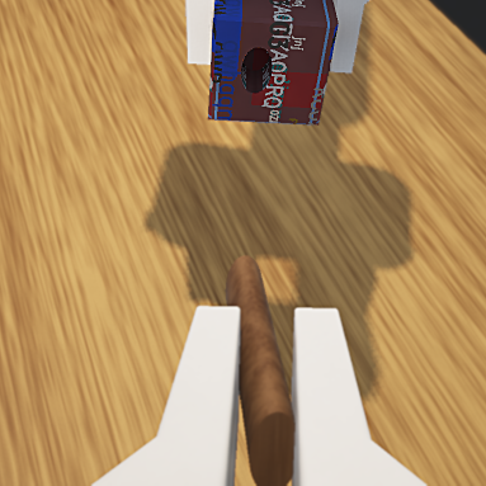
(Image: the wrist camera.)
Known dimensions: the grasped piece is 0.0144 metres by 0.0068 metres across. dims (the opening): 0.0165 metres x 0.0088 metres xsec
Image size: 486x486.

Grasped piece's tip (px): (244, 289)
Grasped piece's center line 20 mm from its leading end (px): (261, 383)

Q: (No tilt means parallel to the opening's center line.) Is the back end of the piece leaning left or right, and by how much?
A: Right, 8°
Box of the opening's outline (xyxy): [241, 48, 272, 93]

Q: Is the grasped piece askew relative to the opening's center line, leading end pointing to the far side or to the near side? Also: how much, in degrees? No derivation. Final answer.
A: 16 degrees to the far side

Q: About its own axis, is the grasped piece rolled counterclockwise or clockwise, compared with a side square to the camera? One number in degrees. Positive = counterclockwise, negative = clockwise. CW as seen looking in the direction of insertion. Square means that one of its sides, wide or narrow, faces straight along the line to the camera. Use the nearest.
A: -9

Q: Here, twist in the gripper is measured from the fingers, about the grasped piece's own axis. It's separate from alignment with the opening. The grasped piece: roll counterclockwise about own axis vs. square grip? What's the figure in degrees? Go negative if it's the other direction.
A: 0

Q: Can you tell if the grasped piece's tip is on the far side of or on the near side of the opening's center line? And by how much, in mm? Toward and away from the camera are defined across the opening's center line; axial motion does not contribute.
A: 4.4 mm to the near side

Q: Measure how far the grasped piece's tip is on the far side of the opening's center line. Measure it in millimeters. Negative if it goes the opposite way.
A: -4.4
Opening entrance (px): (256, 71)
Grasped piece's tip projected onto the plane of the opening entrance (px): (245, 58)
